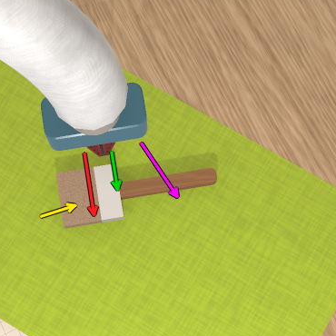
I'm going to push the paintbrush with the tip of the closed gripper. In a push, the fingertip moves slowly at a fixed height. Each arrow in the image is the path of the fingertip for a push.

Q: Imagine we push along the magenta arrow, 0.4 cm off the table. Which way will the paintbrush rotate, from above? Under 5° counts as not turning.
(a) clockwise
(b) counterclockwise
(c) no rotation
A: a
